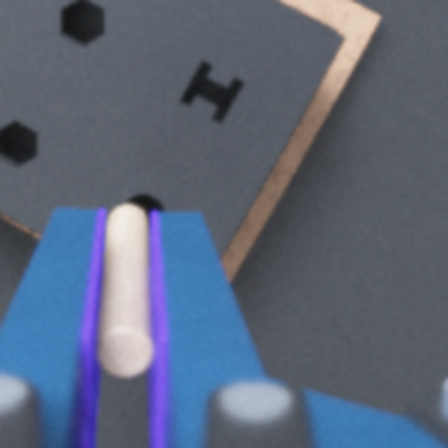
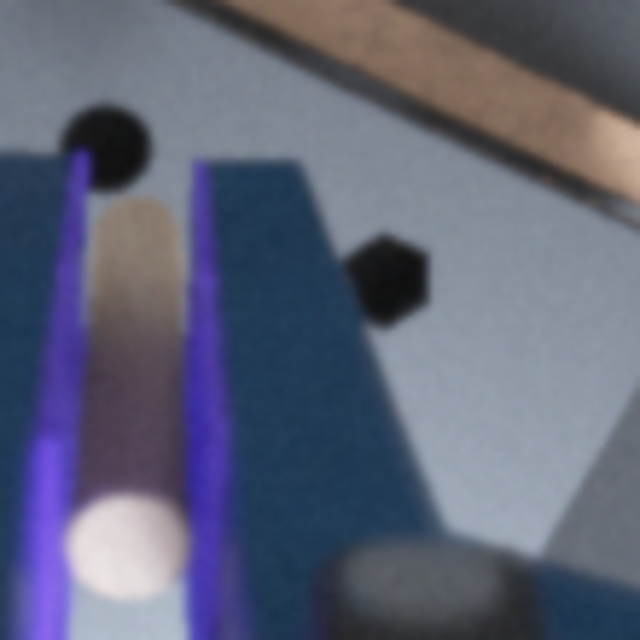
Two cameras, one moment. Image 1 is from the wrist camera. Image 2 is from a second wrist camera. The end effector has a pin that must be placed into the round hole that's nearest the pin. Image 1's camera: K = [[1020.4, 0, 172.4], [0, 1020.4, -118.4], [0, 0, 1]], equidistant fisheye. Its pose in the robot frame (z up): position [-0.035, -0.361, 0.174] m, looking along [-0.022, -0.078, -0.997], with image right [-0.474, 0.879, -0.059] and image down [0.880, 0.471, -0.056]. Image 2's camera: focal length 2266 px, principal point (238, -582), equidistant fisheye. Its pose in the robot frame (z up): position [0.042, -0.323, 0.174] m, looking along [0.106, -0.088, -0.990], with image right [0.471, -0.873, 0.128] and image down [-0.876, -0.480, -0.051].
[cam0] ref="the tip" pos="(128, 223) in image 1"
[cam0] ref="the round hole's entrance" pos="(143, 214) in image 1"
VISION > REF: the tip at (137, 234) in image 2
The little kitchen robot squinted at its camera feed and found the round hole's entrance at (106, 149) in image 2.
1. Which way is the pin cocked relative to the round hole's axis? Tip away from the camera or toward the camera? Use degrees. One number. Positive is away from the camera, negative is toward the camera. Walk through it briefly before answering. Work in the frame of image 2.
If it were straight, the pin would be seen about 18° from end-on
It's seen about 17° from end-on
Its rear end leans 18 - 17 = 1° toward the camera, so its tip points away from the camera
Answer: +1
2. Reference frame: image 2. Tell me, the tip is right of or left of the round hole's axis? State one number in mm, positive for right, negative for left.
+0.5
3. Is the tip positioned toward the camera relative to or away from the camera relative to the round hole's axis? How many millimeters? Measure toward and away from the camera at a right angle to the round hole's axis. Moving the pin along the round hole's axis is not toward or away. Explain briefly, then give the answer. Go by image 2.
Image 2: tip at (137, 234), round hole at (106, 149)
Image 1: tip at (128, 223), round hole at (143, 214)
Let g be the gap along the axis, d the offset away from image 2's camera, and s the offset to the right in image 2
s ≈ 0.5 mm
In image 2 it looks 6.0 mm out along the axis: 0.27 g + 0.96 d - 0.01 s = 6.0
In image 1 it looks 2.0 mm out along the axis: 0.28 g - 0.81 d + 0.51 s = 2.0
Solving: g = 13.4 mm, d = 2.5 mm
Answer: away, 2.5 mm
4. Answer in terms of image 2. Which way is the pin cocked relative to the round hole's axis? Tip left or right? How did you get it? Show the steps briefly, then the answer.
Tip at (137, 234)
30 mm back along its center line: (133, 402)
If it were straight, that would be at (186, 402)
The difference has a component of 51.3 px left
At about 19.02 px/mm, that's 51.3 / 19.02 = 2.7 mm
Its rear end leans asin(2.7 / 30) = 5° that way, so its tip points right
Answer: right
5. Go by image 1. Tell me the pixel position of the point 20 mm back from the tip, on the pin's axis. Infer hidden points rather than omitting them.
(126, 266)
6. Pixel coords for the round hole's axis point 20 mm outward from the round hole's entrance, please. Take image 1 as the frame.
(131, 251)
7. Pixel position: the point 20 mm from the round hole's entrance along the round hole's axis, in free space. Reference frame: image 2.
(129, 233)
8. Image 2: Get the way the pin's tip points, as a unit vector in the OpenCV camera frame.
[-0.04, 0.05, 1.00]
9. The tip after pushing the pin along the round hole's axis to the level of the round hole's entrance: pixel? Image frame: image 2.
(121, 179)
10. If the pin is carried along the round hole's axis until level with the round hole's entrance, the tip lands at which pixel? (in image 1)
(136, 200)
